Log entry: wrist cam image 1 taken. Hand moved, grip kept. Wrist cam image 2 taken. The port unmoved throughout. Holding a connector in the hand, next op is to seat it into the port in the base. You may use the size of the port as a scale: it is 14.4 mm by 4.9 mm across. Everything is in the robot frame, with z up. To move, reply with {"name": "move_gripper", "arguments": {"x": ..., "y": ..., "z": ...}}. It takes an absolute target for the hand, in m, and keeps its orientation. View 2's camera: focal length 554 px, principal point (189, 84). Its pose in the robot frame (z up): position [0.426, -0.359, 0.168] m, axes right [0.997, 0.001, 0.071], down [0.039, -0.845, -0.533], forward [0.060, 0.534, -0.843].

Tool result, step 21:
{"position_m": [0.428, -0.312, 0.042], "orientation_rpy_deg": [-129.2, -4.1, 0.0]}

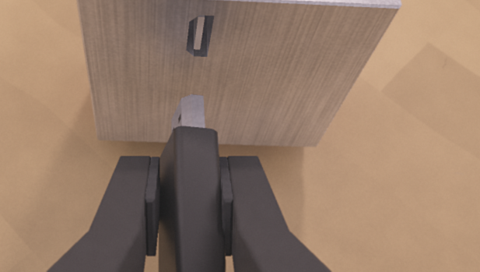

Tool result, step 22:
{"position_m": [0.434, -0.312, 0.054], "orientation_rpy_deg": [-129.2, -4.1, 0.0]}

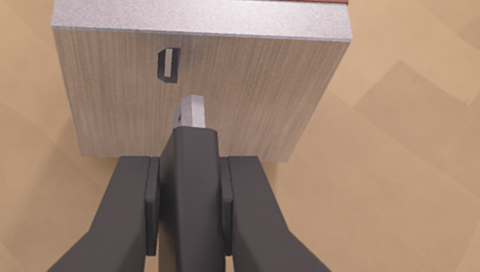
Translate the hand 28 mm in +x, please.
{"name": "move_gripper", "arguments": {"x": 0.462, "y": -0.312, "z": 0.054}}
